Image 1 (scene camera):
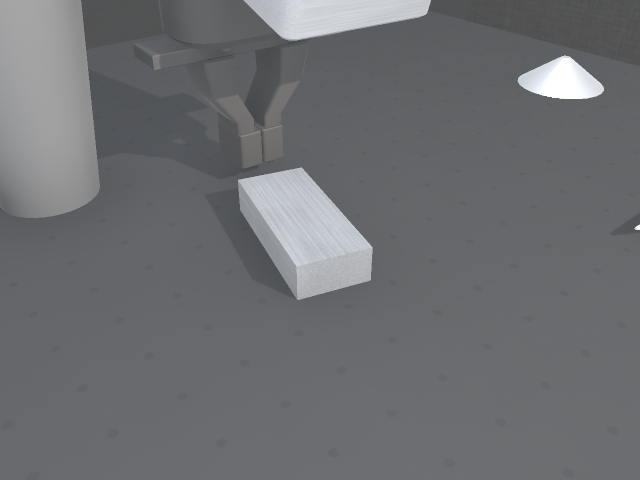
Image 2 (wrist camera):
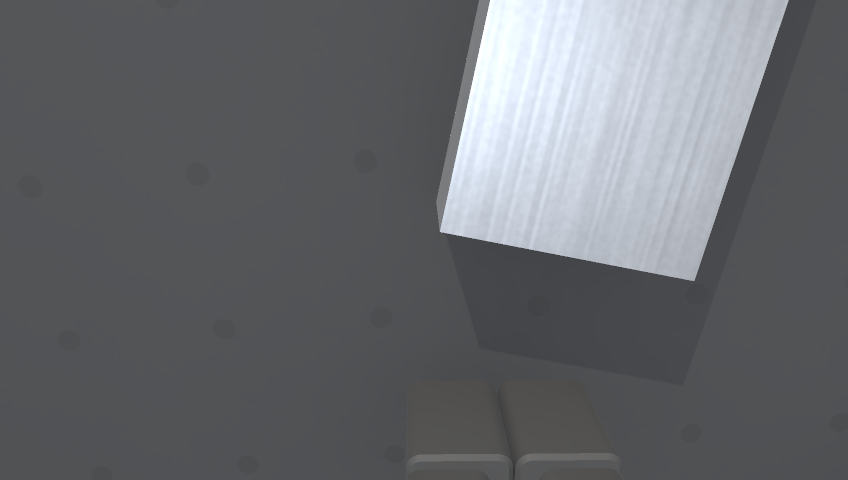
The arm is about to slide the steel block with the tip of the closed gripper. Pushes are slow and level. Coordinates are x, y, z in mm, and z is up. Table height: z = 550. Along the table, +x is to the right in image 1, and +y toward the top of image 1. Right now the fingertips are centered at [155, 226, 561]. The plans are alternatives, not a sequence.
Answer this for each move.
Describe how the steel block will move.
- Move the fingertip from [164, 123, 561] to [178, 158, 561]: It slides, and turns counterclockwise by about 10° (seen from above).
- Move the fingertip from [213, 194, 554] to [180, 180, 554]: It slides, and turns counterclockwise by about 25° (seen from above).
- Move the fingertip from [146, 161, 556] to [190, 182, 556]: It slides, and turns clockwise by about 40° (seen from above).
